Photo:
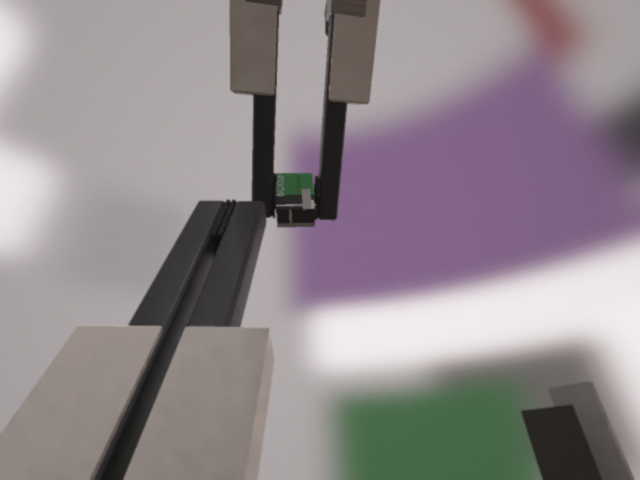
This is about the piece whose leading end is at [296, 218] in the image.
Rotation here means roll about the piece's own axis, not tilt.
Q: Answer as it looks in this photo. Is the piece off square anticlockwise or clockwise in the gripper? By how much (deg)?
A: 5° anticlockwise

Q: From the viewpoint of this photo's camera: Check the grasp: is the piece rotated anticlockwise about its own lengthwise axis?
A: Yes
